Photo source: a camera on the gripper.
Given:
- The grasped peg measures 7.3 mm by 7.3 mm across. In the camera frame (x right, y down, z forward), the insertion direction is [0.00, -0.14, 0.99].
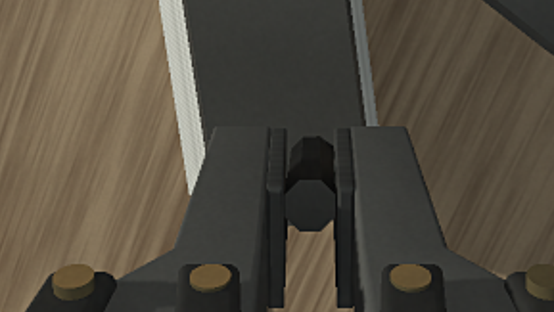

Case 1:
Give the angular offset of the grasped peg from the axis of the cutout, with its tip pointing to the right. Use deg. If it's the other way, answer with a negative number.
0

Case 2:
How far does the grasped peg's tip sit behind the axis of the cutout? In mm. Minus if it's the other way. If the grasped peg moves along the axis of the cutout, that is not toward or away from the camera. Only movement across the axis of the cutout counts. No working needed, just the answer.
-3.3

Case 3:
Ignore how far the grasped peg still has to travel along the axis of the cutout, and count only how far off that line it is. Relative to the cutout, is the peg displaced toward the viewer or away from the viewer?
Toward the viewer

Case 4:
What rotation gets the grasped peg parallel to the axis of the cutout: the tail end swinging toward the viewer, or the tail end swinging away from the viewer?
Away

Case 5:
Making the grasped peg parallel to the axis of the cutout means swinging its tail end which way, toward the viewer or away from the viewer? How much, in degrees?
Away, 9°

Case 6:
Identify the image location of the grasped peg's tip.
(311, 157)

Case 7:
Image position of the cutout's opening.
(314, 156)

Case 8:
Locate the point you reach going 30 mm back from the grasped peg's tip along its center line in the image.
(310, 197)

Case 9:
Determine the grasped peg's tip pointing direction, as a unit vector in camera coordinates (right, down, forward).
[0.01, 0.01, 1.00]

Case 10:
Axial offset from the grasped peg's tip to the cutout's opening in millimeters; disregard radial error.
9.9 mm

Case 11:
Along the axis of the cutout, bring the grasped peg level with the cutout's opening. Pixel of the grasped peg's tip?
(311, 139)

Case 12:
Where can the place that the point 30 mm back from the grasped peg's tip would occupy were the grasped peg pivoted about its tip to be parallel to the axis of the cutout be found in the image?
(312, 227)
